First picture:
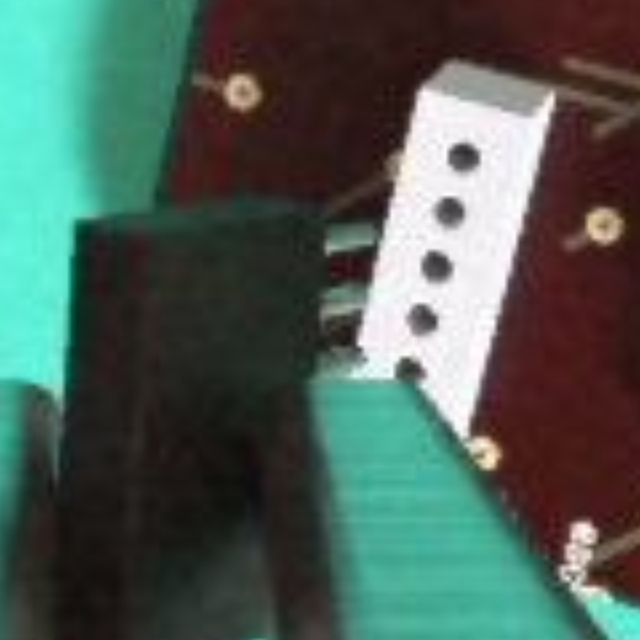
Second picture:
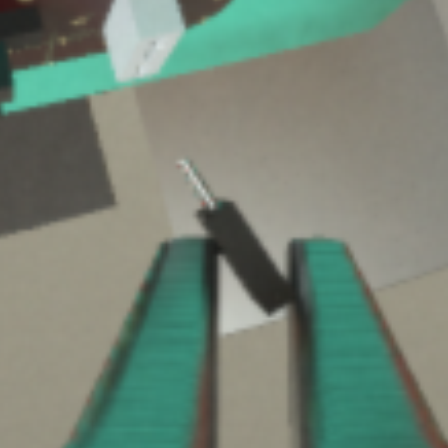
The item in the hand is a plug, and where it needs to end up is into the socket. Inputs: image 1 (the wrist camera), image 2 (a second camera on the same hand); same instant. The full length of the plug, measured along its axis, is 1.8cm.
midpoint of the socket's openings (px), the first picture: (427, 293)
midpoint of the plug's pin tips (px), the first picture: (354, 389)
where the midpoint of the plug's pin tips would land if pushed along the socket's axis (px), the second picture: (152, 55)
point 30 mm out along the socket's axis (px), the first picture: (251, 513)
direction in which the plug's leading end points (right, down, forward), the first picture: [0.56, -0.08, 0.83]
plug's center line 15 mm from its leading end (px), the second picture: (257, 276)
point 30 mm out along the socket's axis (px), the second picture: (223, 318)
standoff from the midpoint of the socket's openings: 12.3 mm
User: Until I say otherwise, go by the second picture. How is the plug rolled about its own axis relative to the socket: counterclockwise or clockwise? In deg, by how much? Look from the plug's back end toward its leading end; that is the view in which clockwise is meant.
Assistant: counterclockwise, 11.6°
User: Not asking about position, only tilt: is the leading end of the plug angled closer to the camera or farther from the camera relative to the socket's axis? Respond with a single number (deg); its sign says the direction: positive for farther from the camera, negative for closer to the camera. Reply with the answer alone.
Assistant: -7.1
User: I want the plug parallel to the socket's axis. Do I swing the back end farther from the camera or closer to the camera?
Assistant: closer
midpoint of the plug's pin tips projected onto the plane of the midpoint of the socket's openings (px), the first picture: (417, 310)
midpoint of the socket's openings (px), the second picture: (148, 58)
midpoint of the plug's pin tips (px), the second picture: (182, 161)
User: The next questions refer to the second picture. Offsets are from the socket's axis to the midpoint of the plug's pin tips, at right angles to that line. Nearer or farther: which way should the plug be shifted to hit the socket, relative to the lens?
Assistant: Farther
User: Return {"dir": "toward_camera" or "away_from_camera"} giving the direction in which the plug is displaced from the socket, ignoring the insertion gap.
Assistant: {"dir": "toward_camera"}
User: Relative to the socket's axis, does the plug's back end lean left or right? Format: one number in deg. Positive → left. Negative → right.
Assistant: -17.1
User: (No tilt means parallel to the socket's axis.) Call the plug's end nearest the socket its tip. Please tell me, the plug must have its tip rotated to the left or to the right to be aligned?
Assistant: To the right.
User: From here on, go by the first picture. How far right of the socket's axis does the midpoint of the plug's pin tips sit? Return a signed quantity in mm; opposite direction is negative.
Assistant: -0.4
